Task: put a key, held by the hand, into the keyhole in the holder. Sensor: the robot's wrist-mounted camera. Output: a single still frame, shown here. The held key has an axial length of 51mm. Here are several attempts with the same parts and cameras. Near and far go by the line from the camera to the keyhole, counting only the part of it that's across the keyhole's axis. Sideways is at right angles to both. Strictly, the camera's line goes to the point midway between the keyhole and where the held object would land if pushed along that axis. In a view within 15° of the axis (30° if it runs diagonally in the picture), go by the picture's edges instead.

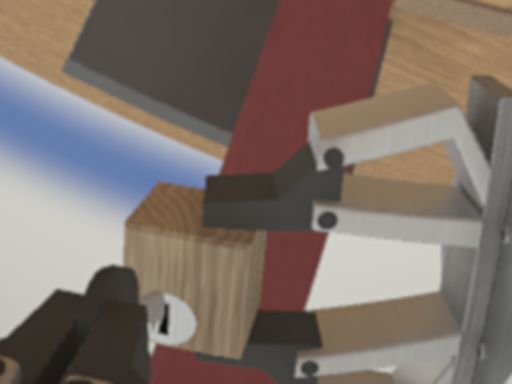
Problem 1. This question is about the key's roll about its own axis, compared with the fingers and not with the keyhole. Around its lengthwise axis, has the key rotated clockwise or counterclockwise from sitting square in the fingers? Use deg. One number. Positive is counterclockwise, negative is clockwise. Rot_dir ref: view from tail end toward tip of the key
0.0
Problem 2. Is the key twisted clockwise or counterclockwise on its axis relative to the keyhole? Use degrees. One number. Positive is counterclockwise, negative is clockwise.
3.2
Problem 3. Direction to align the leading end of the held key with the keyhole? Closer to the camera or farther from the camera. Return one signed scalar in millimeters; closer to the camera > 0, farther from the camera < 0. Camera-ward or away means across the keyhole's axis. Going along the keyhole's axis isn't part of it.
-5.6

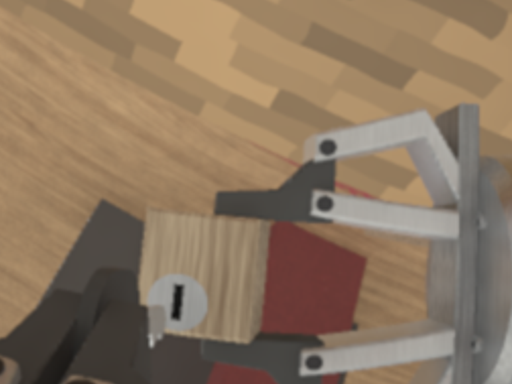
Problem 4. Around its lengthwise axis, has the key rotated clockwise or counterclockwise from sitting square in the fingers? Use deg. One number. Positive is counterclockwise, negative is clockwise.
0.8
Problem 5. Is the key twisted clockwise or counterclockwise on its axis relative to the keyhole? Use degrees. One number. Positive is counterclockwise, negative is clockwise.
0.8
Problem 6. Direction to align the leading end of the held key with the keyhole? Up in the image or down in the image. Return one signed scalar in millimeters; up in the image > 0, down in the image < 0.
3.3

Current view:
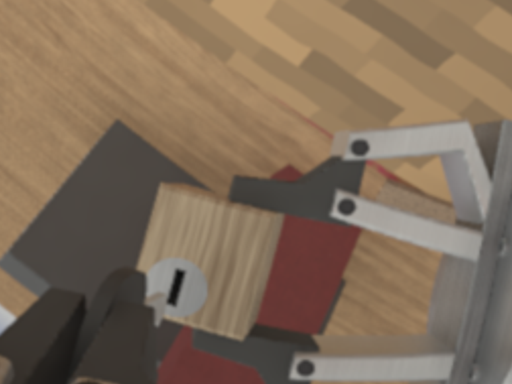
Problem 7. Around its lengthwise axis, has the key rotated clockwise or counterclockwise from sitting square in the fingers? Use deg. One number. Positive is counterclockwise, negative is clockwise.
-9.6
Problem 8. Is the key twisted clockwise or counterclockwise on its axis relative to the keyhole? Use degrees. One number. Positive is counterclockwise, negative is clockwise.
0.1
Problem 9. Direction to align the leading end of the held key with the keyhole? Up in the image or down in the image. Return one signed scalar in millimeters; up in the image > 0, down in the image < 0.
3.8

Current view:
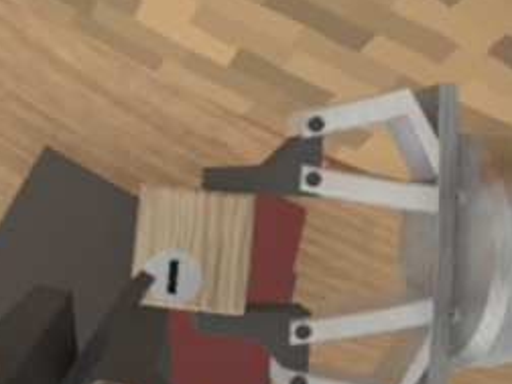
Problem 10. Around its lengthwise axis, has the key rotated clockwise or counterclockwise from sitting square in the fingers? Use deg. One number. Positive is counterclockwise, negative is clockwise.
-25.1
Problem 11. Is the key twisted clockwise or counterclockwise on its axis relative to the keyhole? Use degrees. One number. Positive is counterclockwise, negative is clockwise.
-24.6
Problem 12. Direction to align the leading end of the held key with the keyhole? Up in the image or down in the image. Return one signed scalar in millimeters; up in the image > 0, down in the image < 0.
0.5

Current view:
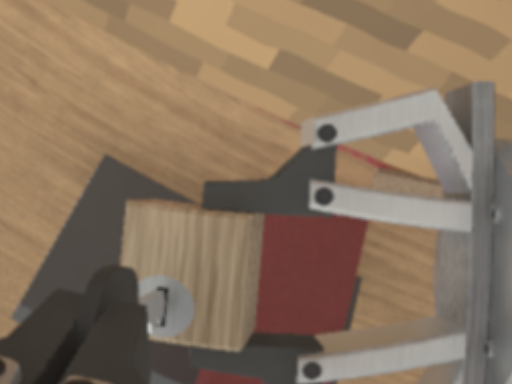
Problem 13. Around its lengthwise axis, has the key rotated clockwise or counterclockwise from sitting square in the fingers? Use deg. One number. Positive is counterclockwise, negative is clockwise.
0.0
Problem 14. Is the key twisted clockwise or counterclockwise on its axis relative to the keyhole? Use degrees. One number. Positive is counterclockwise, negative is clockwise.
0.0
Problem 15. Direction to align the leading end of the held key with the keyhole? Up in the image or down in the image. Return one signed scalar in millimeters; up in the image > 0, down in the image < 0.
0.0

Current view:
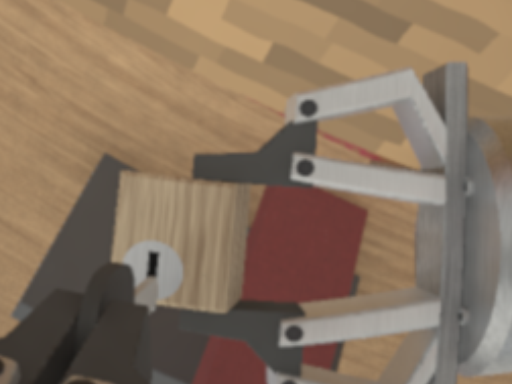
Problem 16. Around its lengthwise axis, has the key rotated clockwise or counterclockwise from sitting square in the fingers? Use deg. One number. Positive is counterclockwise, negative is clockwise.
-0.1
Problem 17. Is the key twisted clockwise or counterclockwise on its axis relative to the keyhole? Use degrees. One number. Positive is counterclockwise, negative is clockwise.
0.0
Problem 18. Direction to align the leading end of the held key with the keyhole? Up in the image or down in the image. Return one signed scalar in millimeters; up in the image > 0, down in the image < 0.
3.9

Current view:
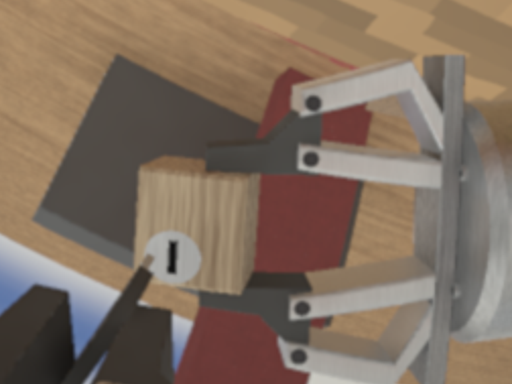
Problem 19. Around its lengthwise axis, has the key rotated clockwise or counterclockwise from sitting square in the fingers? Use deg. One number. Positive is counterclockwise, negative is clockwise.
-27.7
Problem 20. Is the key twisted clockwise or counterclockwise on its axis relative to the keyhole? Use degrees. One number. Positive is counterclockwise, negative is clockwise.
-27.5
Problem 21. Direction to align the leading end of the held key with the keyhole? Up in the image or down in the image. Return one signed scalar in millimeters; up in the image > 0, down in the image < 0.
-5.3
